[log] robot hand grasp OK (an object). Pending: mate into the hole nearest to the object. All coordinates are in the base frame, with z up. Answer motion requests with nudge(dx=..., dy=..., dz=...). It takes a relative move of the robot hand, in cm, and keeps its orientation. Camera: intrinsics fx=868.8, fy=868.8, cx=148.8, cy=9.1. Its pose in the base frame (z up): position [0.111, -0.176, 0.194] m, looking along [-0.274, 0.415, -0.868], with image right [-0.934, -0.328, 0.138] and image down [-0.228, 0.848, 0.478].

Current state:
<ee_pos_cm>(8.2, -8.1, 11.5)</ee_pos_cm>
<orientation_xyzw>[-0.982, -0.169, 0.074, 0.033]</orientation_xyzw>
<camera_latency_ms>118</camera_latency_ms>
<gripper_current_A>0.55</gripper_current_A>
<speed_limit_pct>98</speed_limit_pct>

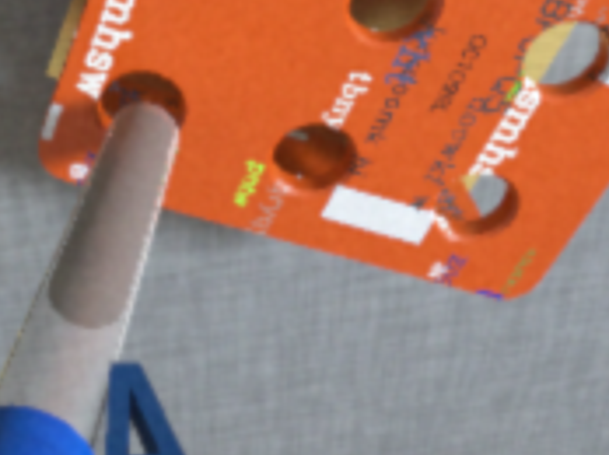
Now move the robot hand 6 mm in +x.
nudge(dx=0.6, dy=0.0, dz=0.0)
